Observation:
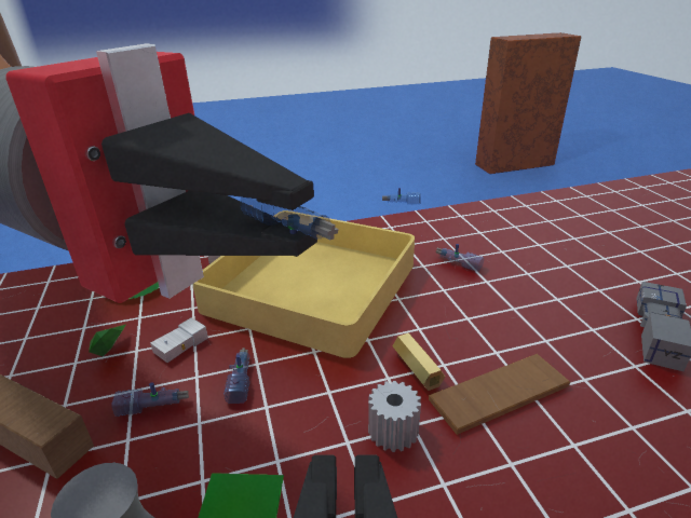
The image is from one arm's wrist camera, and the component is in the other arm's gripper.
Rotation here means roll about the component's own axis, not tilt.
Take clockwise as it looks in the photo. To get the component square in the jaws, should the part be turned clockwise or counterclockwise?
counterclockwise
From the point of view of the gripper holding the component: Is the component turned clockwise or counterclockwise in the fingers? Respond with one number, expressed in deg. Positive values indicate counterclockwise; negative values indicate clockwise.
11.5
